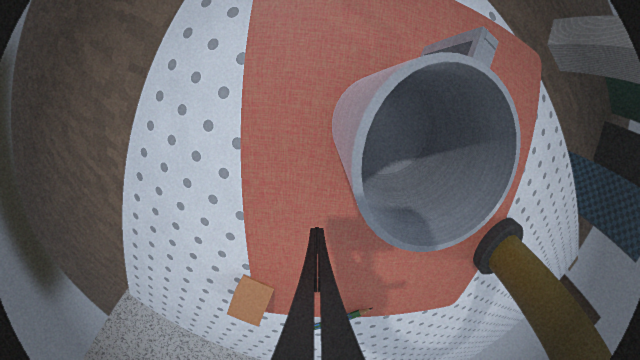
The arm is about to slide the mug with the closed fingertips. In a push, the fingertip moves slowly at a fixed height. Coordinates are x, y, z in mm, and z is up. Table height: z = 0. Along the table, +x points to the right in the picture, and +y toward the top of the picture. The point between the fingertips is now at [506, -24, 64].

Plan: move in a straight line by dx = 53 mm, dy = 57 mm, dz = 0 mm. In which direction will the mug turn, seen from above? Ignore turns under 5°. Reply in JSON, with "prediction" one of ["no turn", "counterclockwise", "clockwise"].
{"prediction": "no turn"}
